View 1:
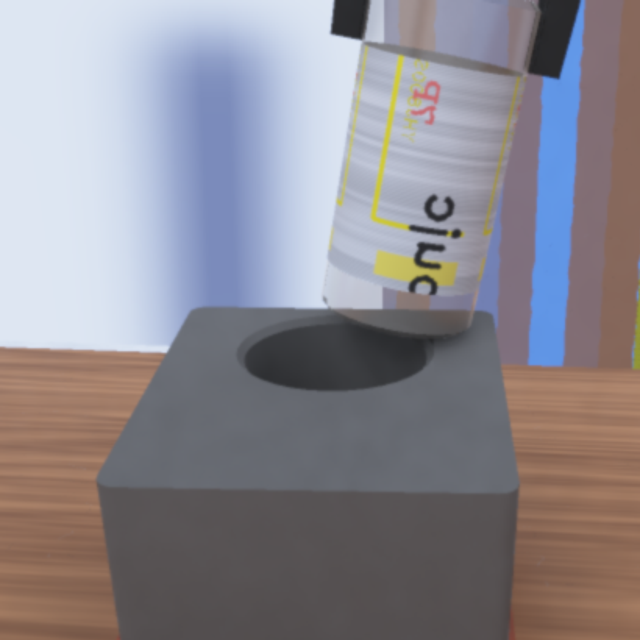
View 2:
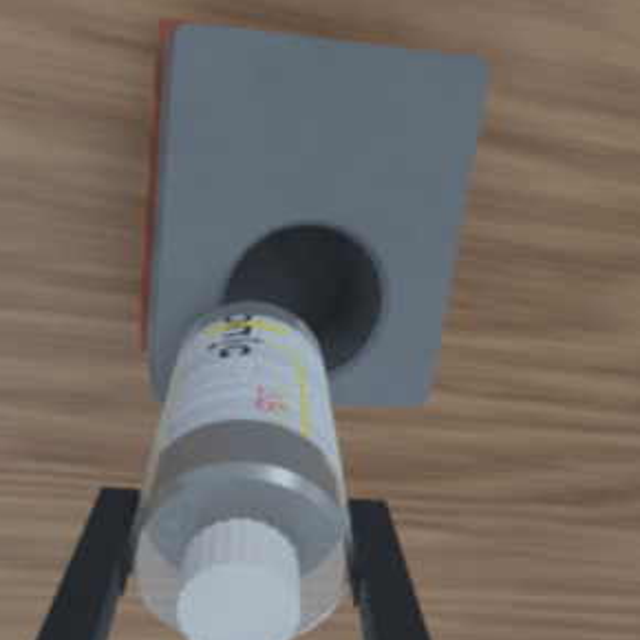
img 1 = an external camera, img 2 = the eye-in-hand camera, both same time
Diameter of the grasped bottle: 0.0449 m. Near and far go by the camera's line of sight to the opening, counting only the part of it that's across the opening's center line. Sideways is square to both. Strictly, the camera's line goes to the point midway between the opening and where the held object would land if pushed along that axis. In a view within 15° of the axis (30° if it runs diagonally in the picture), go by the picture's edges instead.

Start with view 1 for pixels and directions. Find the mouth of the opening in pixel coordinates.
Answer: x=335, y=350

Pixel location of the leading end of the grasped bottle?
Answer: x=395, y=313

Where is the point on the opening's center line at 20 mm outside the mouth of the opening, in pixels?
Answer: x=334, y=281

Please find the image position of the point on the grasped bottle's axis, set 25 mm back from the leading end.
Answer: x=411, y=230

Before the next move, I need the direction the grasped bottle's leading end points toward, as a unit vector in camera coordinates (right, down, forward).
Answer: [-0.18, 0.89, 0.42]

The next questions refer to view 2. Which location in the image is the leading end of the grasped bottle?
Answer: x=250, y=366

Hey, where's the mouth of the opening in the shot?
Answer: x=305, y=306

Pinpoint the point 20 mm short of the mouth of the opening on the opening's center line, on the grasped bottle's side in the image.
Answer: x=321, y=328

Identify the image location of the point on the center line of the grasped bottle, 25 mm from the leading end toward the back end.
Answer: x=248, y=406

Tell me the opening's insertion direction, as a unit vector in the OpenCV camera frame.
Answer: [-0.17, -0.30, 0.94]

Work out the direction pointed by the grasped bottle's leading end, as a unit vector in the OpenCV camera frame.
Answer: [0.01, -0.35, 0.94]

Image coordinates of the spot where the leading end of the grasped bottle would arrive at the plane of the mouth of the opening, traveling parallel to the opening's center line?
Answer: x=248, y=362

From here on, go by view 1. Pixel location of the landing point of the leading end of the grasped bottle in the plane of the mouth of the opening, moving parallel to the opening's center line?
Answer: x=395, y=326

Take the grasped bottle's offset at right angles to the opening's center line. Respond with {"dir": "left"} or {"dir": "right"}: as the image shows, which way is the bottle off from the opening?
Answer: {"dir": "right"}

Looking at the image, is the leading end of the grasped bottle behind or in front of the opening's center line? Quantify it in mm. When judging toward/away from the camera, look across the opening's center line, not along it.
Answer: 18 mm behind

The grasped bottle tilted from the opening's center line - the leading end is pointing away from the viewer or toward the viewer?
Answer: toward

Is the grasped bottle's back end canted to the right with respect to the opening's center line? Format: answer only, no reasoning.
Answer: yes

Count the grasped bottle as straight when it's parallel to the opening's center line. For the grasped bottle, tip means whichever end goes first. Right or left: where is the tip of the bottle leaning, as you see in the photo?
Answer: left

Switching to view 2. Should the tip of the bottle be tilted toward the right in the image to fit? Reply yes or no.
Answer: no

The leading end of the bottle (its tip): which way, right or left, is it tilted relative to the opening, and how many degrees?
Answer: Right, 10°
